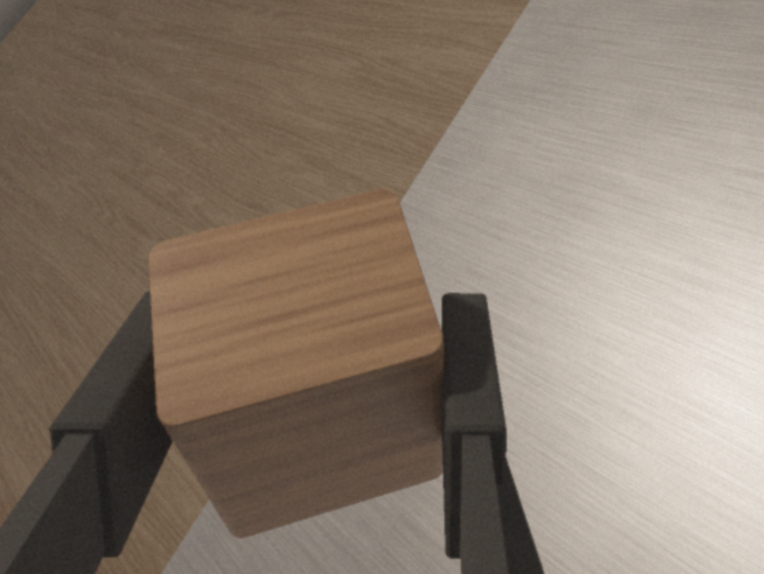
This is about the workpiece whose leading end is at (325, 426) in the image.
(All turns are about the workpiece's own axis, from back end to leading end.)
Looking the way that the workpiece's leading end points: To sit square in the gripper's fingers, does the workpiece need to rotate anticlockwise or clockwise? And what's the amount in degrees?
16 deg clockwise
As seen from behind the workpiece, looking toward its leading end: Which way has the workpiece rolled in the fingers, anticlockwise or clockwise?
anticlockwise
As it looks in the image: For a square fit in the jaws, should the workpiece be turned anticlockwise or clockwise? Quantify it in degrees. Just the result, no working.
16 deg clockwise
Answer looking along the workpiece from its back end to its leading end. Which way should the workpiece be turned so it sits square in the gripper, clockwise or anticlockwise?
clockwise
